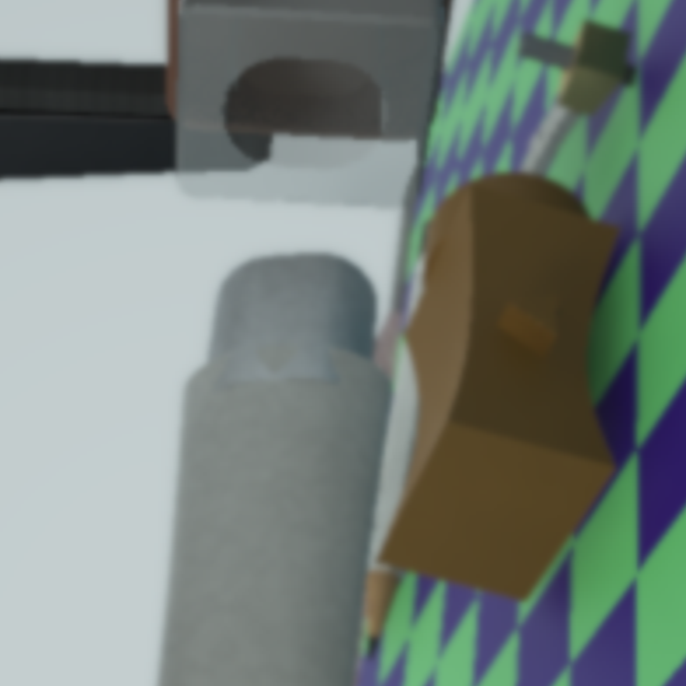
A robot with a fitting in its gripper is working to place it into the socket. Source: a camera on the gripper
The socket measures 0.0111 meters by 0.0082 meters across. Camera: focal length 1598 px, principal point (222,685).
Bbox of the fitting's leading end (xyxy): [221, 251, 374, 343]
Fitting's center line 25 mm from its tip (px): (265,586)

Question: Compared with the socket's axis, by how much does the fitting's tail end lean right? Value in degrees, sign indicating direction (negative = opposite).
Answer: -3

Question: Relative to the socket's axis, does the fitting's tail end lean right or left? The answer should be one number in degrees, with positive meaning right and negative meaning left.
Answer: -3
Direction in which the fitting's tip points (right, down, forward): [0.10, -0.80, 0.59]
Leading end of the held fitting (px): (297,299)

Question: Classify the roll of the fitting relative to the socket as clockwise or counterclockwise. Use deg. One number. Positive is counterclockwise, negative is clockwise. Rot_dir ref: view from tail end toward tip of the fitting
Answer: 12

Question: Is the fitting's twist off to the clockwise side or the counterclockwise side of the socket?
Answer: counterclockwise

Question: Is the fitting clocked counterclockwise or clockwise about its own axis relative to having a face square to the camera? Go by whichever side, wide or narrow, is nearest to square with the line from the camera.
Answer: Counterclockwise
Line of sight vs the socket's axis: 32 degrees

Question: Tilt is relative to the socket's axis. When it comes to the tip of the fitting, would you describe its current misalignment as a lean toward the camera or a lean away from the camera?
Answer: Toward

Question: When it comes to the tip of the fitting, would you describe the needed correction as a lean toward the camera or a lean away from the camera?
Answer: Away
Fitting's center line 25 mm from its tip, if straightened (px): (288,577)

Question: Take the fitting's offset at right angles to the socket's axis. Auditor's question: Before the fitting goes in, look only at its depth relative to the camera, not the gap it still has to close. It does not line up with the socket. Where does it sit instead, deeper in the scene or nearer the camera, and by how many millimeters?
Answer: Deeper in the scene, 6 mm

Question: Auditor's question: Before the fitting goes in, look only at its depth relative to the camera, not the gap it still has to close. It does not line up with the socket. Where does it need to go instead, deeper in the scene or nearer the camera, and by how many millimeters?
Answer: Nearer the camera, 6 mm
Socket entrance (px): (304,115)
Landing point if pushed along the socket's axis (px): (300,195)
